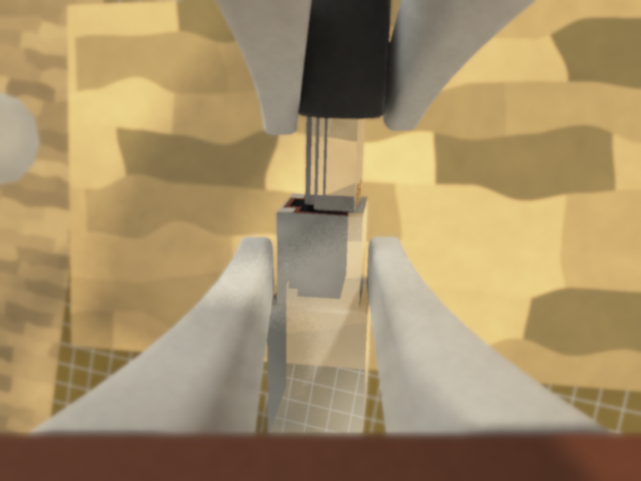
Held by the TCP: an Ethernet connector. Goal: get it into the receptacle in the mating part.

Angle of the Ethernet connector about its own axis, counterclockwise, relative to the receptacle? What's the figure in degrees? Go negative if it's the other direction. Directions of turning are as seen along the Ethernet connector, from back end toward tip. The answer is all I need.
-2

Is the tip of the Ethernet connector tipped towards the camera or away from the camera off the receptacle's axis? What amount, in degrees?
1 deg towards
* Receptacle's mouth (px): (324, 204)
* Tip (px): (339, 204)
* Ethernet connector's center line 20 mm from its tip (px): (343, 83)
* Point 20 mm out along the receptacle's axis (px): (327, 85)
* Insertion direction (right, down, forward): [-0.02, 0.95, 0.30]
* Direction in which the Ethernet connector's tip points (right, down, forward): [-0.02, 0.96, 0.27]
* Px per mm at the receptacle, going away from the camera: 1.4

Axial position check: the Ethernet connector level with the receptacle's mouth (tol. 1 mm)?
Yes
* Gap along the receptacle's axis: 0.3 mm
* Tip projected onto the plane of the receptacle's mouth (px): (338, 205)
